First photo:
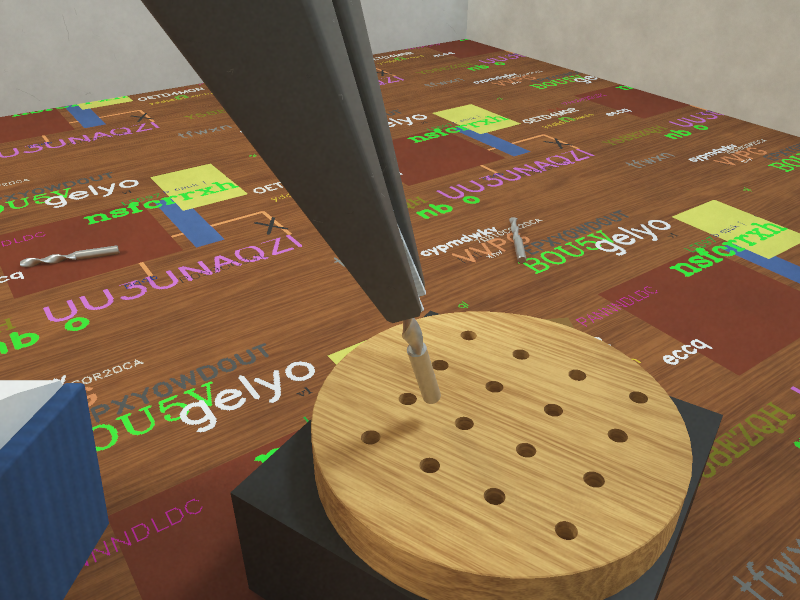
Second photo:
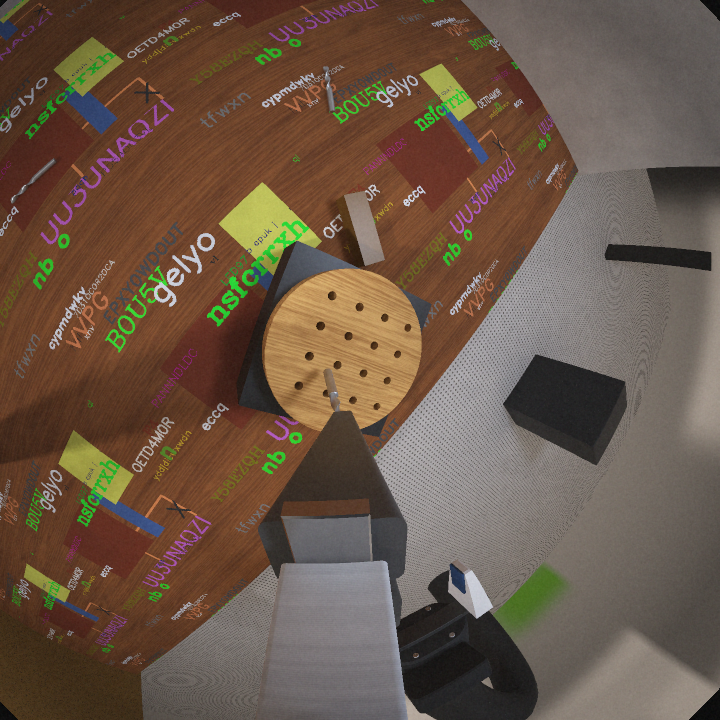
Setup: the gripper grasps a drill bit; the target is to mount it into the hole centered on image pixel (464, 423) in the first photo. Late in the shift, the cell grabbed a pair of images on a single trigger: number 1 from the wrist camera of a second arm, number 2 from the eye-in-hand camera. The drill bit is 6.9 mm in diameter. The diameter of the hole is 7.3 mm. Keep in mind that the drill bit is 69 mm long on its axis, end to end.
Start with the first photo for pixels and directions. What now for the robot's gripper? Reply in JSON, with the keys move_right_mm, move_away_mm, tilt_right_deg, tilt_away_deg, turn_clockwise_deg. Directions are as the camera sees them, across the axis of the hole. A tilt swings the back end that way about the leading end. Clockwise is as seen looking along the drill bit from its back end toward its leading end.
{"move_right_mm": 12.5, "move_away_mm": -0.4, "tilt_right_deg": 11, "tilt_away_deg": 17, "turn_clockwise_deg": 0}

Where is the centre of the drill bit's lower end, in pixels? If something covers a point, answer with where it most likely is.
(432, 397)

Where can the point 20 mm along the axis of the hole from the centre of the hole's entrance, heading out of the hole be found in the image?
(467, 382)

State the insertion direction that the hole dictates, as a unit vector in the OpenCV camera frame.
[0.00, 0.84, 0.55]

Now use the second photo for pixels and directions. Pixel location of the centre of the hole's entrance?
(337, 365)

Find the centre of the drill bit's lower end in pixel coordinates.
(327, 371)

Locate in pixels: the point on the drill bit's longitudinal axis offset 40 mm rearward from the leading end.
(336, 404)

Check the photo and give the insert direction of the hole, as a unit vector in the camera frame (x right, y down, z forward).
[-0.38, -0.22, 0.90]

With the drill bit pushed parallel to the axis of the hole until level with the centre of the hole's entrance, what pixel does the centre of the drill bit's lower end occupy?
(323, 367)

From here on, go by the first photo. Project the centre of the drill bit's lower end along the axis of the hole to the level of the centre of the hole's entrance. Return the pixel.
(431, 420)
